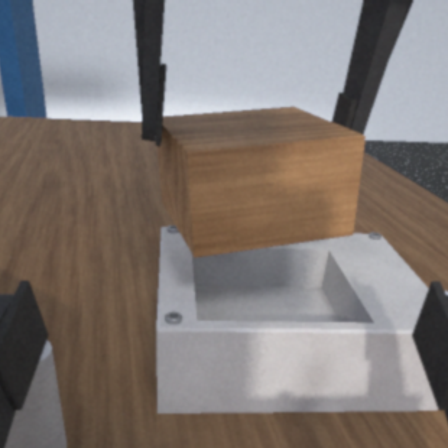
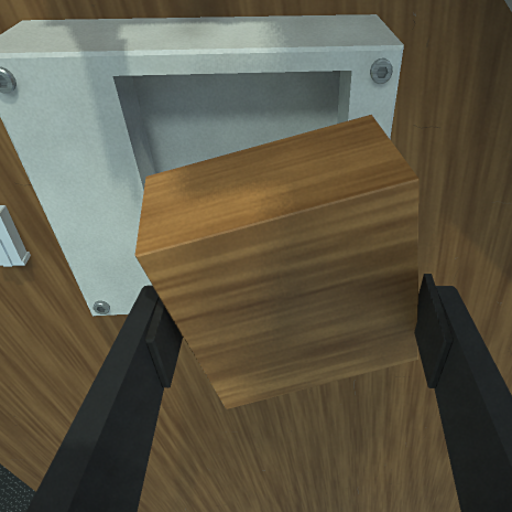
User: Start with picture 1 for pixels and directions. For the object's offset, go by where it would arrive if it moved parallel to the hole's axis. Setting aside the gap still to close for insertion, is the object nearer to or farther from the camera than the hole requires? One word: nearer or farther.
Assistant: farther
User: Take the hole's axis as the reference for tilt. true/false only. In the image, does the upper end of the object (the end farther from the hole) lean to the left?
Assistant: true
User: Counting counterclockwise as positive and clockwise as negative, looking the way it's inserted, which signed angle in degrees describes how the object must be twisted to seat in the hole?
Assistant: -11°
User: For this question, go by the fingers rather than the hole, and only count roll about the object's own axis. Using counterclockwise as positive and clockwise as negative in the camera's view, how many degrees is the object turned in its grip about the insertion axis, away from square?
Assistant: +11°
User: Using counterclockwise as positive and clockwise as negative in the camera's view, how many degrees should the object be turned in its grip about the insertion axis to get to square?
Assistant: -11°
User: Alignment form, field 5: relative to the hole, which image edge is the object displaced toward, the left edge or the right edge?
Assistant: Left edge
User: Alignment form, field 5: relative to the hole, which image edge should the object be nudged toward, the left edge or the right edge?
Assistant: Right edge
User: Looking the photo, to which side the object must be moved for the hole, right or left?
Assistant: Right
